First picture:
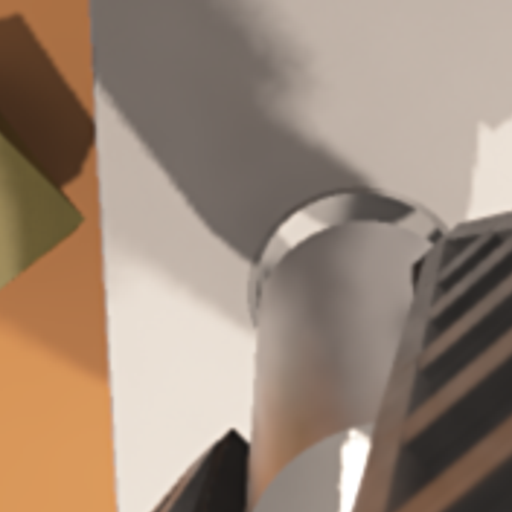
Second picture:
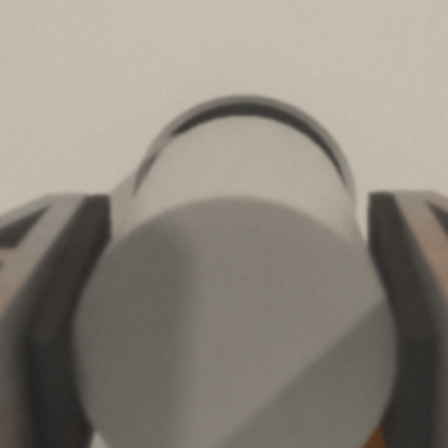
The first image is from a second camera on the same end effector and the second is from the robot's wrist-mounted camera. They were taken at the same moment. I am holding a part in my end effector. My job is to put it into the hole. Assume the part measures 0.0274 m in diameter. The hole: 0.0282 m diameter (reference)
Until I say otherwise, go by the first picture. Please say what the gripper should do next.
It's lined up and straight, so push it straight in.
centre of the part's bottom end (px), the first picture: (363, 320)
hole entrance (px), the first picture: (358, 293)
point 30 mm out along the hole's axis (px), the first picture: (374, 393)
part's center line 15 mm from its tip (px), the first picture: (370, 371)
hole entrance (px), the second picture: (244, 207)
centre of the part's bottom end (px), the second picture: (242, 222)
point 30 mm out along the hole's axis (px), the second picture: (239, 262)
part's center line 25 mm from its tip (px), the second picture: (239, 273)
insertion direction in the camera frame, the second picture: [0.03, -0.22, 0.98]
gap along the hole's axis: 9.5 mm
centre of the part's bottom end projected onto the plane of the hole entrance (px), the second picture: (244, 207)
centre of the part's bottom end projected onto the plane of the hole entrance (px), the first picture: (358, 293)
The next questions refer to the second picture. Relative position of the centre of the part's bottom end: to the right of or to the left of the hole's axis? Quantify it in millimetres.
0.0 mm
